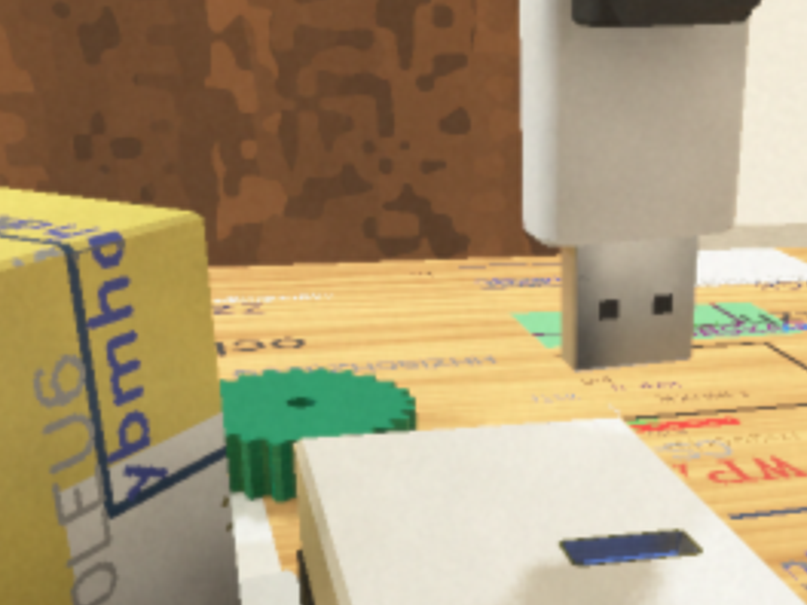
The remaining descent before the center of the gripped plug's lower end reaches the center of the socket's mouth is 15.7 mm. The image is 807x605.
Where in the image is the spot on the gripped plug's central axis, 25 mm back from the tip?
[633, 76]
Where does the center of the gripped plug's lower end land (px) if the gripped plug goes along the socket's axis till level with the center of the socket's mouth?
[614, 508]
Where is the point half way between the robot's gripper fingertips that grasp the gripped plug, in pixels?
[630, 18]
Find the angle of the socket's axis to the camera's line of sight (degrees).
64.2°
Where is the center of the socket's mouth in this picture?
[630, 547]
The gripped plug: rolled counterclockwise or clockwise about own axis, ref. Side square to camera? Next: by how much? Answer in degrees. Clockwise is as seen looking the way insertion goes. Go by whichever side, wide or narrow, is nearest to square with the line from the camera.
Counterclockwise, 21.0°
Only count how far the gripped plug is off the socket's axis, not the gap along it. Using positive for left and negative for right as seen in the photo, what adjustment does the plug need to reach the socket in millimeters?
-2 mm
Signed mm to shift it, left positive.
-2 mm
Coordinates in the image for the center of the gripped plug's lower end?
[625, 359]
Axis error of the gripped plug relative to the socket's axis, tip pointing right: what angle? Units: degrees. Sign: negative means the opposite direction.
2.7
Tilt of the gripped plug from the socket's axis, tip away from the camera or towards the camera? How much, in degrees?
Away, 1.3°
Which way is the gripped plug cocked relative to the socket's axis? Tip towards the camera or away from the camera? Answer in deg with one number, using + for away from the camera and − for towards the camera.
1.3
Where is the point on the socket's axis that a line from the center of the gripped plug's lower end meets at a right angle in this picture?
[643, 390]
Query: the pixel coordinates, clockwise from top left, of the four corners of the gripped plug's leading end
[559, 359], [674, 346], [693, 360], [574, 373]
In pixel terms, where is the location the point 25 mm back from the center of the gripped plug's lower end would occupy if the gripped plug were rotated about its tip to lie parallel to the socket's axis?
[647, 75]
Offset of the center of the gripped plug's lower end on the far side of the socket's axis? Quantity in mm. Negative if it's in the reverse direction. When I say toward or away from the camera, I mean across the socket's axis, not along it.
9
